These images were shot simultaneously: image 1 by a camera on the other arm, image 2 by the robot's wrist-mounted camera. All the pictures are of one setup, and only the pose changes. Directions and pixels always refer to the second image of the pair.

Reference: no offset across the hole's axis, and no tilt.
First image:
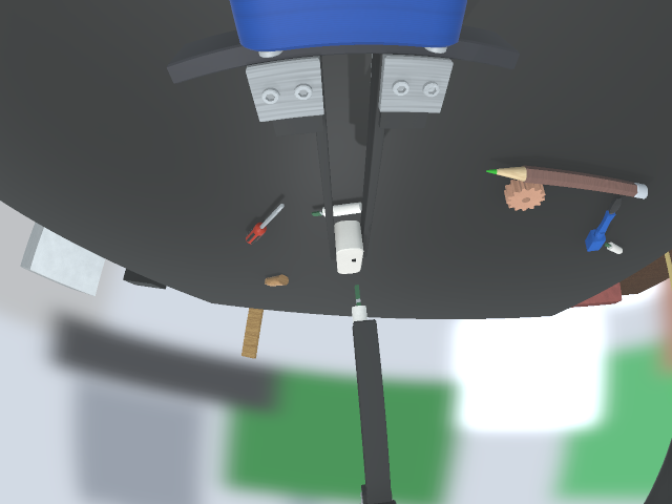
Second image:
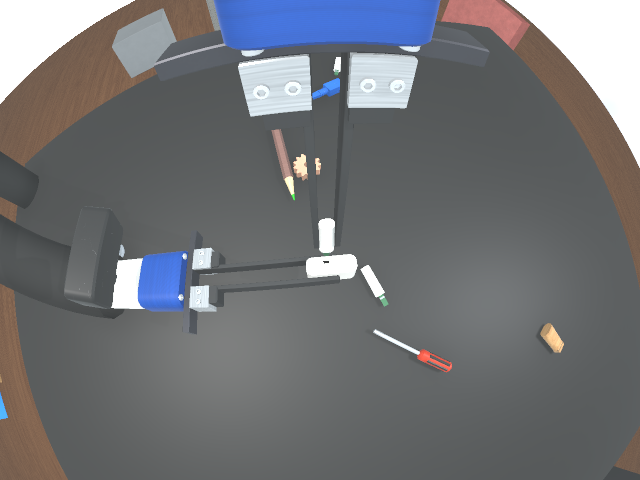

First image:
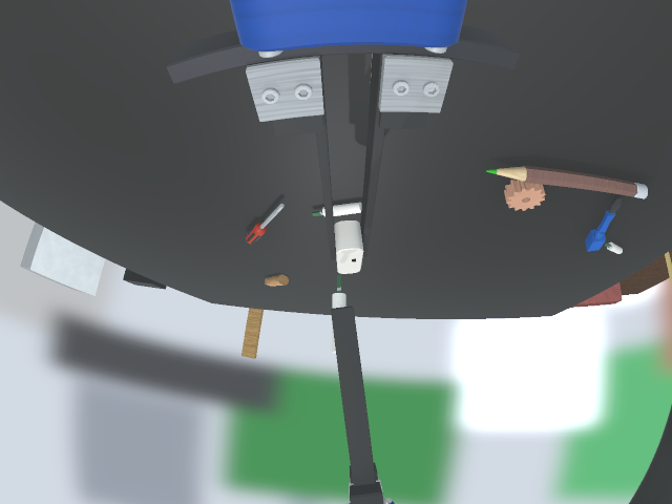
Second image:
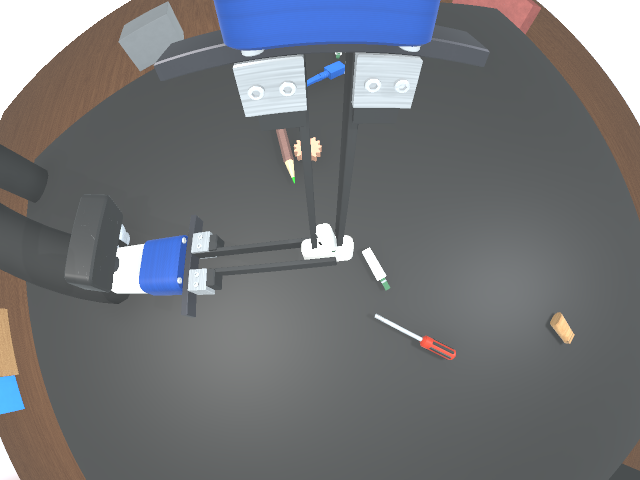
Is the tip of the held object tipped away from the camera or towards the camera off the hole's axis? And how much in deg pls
5 deg away
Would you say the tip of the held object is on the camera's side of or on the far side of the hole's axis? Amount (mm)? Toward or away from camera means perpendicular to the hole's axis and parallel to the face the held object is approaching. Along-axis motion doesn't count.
9 mm to the camera's side
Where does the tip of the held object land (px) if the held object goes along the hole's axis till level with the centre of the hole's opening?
[333, 253]
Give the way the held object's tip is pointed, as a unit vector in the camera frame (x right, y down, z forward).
[0.18, 0.30, 0.94]

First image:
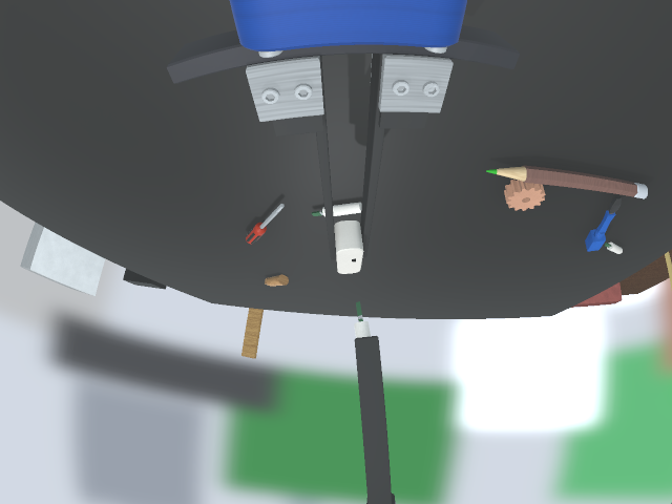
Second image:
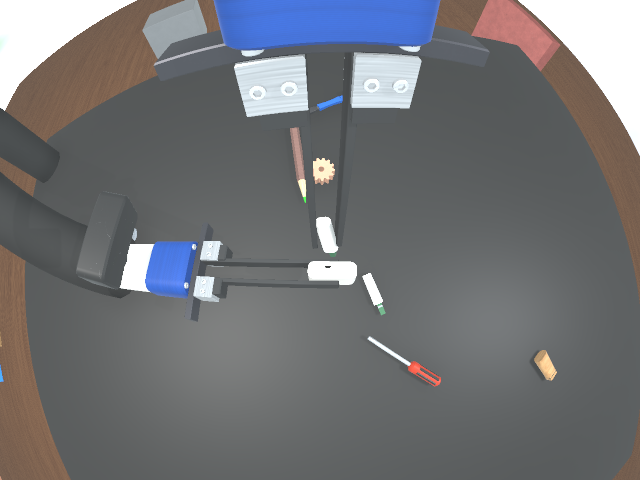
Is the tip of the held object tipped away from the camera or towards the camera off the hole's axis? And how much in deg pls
2 deg towards
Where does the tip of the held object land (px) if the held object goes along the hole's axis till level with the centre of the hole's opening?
[332, 267]
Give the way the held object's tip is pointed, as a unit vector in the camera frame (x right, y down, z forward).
[0.17, 0.47, 0.86]

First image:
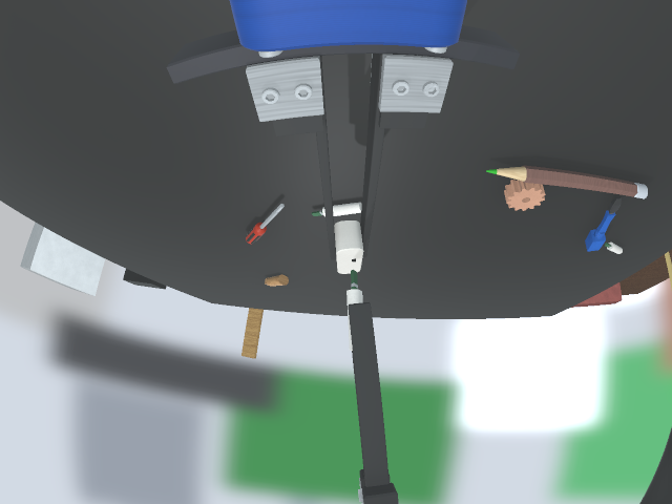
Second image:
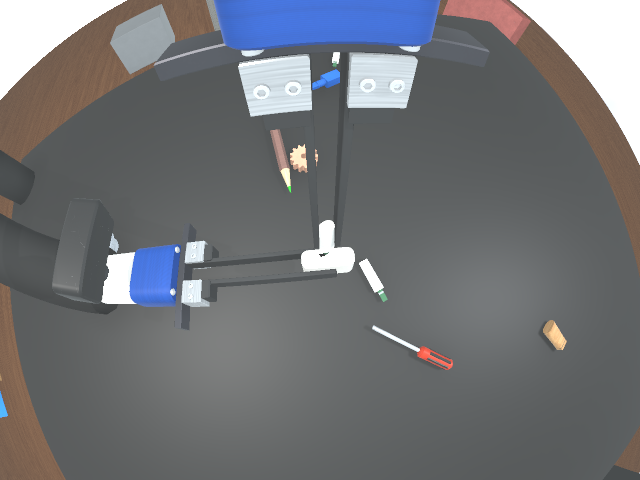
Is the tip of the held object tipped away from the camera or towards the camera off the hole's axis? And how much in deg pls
3 deg away
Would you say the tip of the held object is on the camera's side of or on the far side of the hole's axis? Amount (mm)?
0 mm
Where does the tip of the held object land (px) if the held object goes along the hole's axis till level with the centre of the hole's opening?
[326, 255]
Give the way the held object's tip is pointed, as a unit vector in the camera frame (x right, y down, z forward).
[0.03, 0.37, 0.93]

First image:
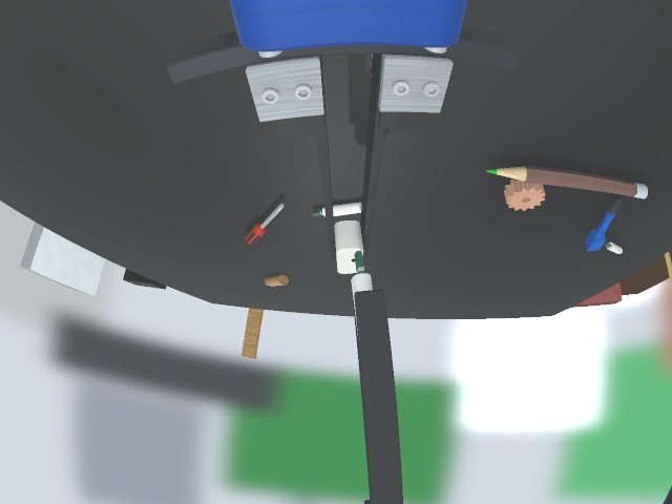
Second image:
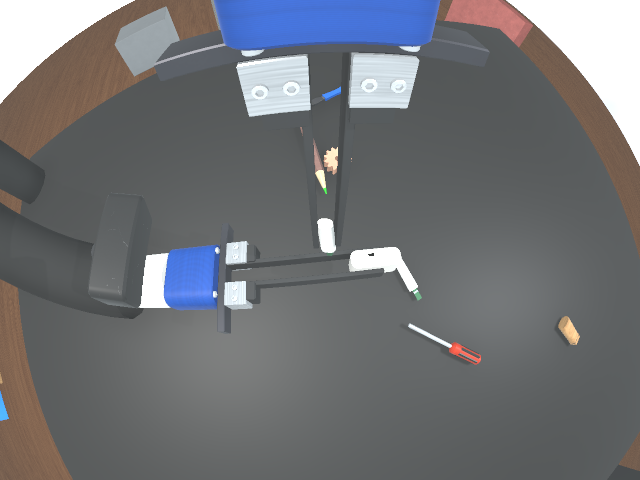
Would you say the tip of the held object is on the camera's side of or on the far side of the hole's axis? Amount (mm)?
10 mm to the camera's side
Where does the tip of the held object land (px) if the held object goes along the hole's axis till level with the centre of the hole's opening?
[329, 258]
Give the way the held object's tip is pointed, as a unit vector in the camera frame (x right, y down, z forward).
[0.09, 0.43, 0.90]

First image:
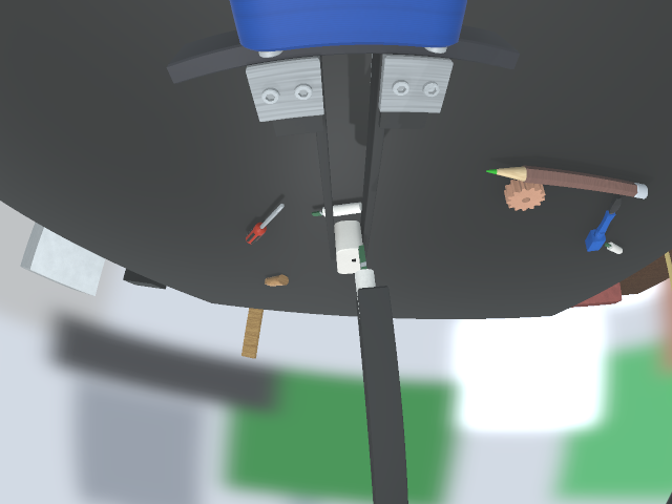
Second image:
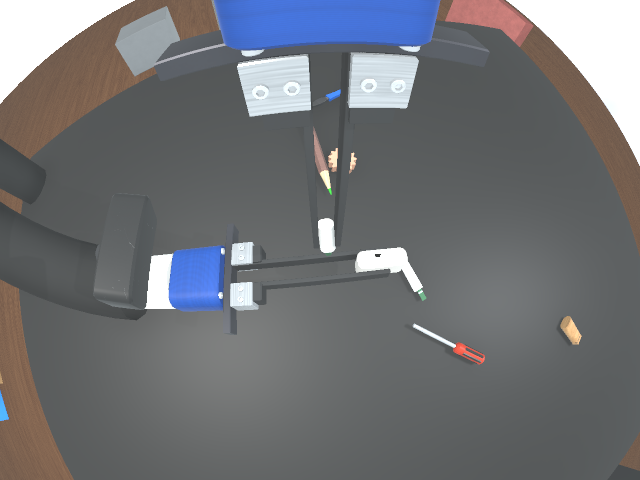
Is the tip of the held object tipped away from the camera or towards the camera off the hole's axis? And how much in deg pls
1 deg away
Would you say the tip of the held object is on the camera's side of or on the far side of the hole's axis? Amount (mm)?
12 mm to the camera's side
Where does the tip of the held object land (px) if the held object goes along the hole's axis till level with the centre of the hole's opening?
[328, 258]
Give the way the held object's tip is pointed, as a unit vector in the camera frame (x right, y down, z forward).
[0.07, 0.43, 0.90]
